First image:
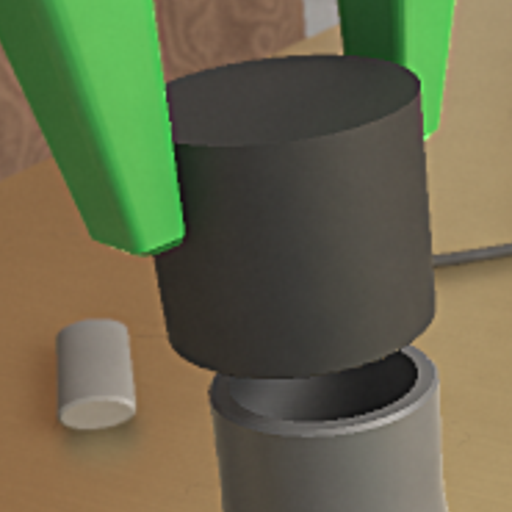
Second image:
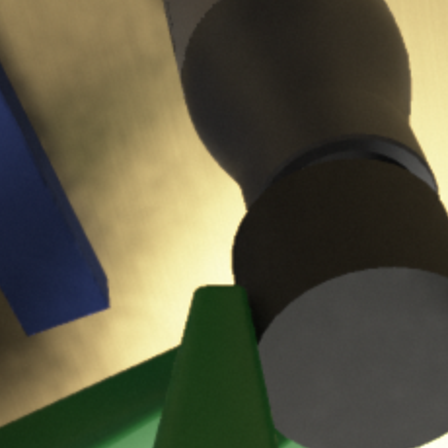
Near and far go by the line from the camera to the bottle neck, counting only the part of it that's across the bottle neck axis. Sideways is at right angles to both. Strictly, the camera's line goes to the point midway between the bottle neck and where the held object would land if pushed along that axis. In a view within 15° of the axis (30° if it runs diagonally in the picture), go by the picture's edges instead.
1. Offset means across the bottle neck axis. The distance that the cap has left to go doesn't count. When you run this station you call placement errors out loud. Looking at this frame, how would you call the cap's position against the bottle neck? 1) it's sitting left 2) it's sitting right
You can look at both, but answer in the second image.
1

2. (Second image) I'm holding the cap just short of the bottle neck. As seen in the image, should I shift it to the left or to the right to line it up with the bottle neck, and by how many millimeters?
To the right, 2.4 mm

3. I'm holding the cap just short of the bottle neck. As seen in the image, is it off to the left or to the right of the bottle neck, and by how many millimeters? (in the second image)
To the left, 2.4 mm
